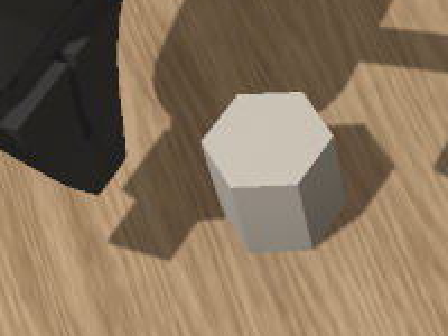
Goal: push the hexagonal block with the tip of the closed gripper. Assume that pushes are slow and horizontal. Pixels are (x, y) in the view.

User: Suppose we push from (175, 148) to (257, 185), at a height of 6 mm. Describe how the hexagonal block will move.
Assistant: It slides along with almost no turn.
